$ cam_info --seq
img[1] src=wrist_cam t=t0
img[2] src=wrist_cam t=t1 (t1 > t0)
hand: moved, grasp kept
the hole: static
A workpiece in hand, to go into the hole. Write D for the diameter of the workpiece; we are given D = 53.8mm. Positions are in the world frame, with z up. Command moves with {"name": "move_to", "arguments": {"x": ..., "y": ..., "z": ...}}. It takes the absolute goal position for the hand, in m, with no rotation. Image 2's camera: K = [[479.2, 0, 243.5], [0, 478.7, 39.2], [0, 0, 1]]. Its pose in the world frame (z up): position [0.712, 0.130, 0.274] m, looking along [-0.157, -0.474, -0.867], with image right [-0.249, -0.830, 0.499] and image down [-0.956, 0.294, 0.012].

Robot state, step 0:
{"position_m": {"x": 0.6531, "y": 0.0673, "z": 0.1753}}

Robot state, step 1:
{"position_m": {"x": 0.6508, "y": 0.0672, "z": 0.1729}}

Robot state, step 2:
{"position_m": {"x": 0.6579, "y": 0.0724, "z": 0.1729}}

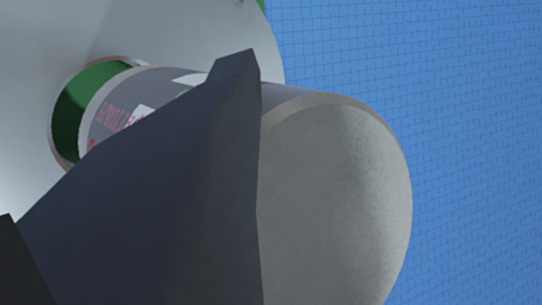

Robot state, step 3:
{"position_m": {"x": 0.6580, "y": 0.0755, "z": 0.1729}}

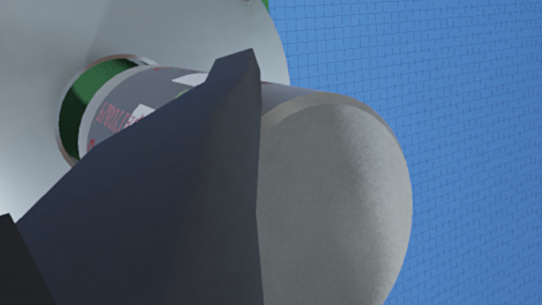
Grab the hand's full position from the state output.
{"x": 0.6580, "y": 0.0755, "z": 0.1729}

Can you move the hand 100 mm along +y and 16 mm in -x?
{"name": "move_to", "arguments": {"x": 0.6420, "y": 0.1755, "z": 0.1729}}

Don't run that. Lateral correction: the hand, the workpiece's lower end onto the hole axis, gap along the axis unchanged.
{"name": "move_to", "arguments": {"x": 0.6579, "y": 0.0753, "z": 0.1729}}
